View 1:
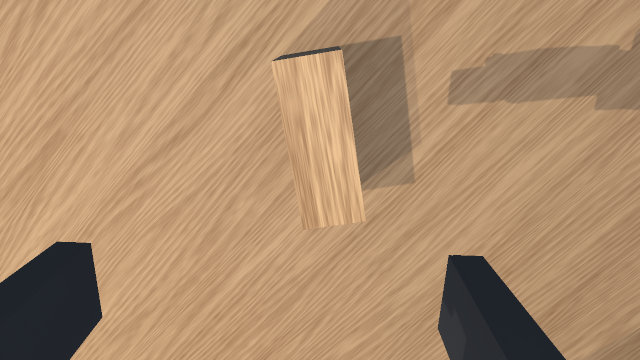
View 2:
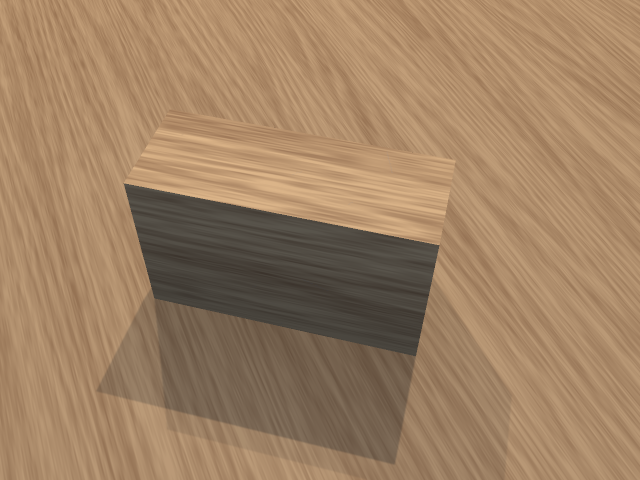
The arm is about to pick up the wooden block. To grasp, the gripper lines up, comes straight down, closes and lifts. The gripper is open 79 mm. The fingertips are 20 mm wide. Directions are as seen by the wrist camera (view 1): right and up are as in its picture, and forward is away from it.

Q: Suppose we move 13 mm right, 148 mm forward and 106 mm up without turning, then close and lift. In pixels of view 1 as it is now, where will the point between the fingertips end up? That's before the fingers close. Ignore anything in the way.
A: (323, 38)

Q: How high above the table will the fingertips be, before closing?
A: 30 mm

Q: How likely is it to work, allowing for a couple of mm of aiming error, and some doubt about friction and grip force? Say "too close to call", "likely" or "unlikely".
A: unlikely

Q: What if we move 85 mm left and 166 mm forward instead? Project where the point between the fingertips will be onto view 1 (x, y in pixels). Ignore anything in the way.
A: (163, 219)

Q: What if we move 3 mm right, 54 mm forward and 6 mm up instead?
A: (297, 232)

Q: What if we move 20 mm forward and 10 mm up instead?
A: (278, 231)

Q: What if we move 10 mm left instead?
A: (224, 286)

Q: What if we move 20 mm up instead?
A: (270, 199)

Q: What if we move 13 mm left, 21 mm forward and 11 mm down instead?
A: (231, 308)
